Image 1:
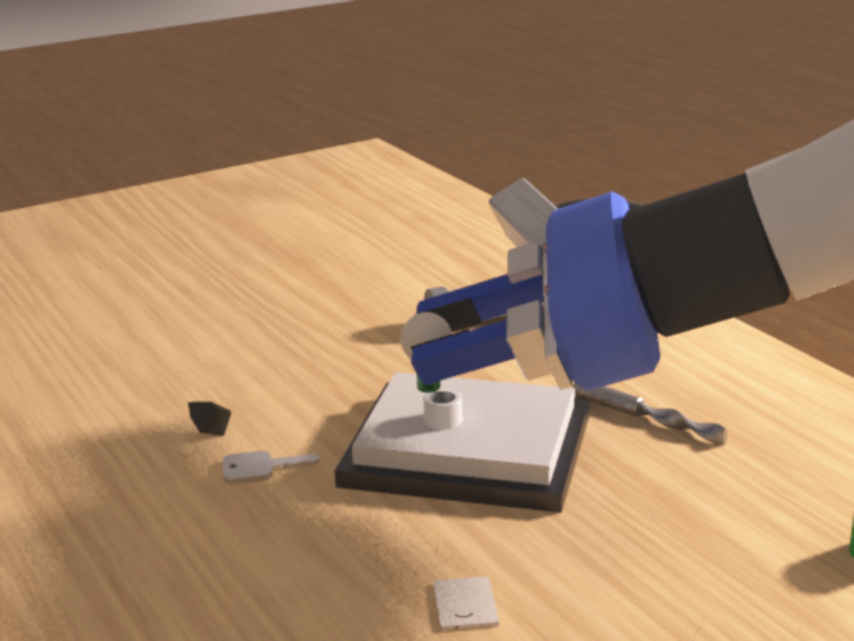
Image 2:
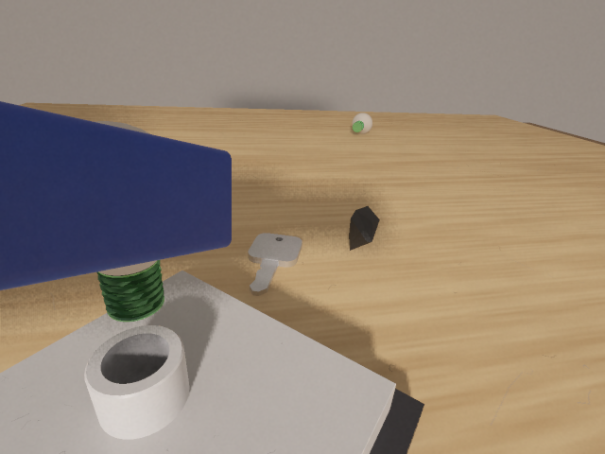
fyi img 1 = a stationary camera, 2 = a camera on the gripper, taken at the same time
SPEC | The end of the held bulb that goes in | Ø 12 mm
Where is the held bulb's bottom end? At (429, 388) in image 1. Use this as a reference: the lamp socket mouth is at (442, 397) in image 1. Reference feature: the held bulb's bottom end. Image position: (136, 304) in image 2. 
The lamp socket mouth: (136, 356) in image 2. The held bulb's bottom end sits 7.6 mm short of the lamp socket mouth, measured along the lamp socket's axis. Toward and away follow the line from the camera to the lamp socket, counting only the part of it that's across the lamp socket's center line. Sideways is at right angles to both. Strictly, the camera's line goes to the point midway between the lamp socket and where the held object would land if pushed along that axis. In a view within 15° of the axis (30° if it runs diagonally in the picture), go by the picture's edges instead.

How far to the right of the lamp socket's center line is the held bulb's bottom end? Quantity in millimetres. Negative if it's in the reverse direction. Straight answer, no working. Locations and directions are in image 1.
-6.5
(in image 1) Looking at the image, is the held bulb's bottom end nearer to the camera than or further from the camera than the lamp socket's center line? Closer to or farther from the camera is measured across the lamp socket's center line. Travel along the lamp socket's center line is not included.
Nearer
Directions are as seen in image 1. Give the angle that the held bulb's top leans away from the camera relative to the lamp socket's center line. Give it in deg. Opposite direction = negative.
0
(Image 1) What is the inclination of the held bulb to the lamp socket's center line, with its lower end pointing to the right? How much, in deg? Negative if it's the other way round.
+1
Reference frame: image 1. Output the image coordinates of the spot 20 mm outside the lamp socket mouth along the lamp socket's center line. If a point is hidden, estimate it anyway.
(441, 361)
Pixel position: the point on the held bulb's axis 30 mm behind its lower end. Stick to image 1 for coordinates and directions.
(426, 332)
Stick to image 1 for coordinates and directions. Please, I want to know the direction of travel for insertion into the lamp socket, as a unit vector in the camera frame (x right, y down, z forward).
[0.03, 0.91, 0.42]
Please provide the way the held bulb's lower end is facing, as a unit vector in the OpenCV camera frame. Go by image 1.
[0.05, 0.91, 0.42]
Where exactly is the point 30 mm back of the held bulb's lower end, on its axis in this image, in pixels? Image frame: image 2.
(112, 175)
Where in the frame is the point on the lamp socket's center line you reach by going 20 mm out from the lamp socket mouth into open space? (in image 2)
(118, 279)
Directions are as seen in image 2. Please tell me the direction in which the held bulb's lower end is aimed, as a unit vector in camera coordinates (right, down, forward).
[-0.07, 0.90, 0.44]
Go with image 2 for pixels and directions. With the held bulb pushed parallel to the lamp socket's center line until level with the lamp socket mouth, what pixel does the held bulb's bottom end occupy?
(142, 330)
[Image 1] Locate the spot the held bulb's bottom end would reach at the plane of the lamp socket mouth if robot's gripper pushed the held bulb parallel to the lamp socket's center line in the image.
(429, 401)
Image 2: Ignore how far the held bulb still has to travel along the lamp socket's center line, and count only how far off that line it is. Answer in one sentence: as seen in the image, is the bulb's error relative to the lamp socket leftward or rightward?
Its error is rightward.
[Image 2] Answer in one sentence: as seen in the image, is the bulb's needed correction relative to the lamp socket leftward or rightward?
Its needed correction is leftward.
